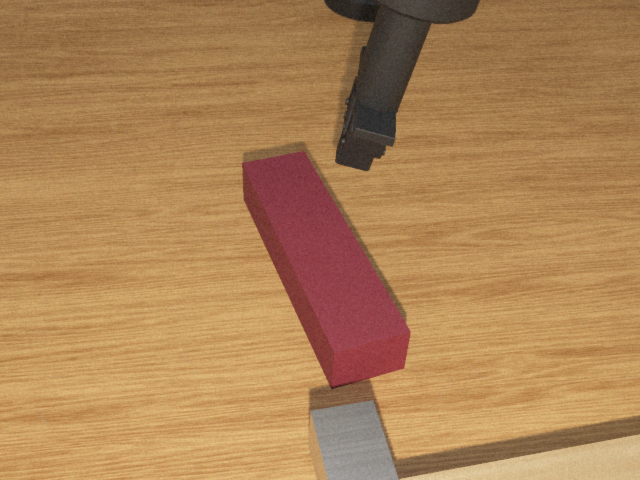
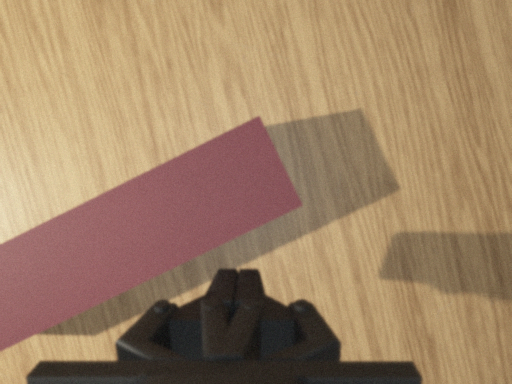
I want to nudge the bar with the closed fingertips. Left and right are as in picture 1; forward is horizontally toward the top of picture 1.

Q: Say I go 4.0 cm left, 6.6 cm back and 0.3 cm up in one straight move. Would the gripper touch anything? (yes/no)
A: no
